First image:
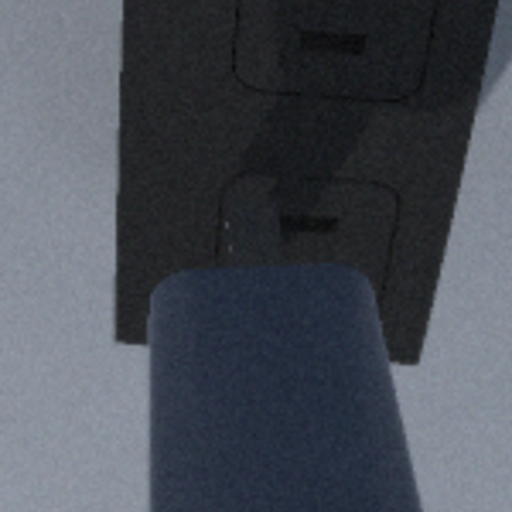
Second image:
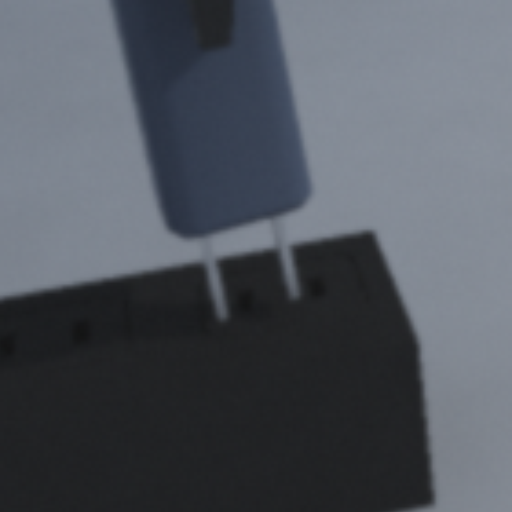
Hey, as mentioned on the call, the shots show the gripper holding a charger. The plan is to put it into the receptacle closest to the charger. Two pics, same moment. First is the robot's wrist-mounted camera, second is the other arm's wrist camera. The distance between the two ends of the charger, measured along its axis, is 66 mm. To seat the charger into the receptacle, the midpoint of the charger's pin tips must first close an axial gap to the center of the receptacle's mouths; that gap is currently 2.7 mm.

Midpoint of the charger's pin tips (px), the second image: (257, 303)
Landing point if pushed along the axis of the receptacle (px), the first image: (252, 228)
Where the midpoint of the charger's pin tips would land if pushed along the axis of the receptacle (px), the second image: (259, 317)
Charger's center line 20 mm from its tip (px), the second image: (233, 197)

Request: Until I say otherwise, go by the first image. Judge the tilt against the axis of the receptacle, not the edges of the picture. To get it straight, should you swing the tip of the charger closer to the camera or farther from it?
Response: closer

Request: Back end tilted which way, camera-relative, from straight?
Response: Toward the camera.
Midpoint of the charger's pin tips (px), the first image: (251, 241)
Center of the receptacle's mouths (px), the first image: (303, 258)
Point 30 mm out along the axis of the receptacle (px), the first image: (302, 429)
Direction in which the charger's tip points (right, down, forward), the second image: [0.16, 0.96, 0.22]
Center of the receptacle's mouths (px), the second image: (281, 293)

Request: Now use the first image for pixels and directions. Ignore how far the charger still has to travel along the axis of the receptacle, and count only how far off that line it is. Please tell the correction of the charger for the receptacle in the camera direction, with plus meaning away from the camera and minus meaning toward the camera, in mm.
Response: +5.4 mm

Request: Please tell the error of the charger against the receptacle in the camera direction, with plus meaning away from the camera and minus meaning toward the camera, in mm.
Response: -5.4 mm
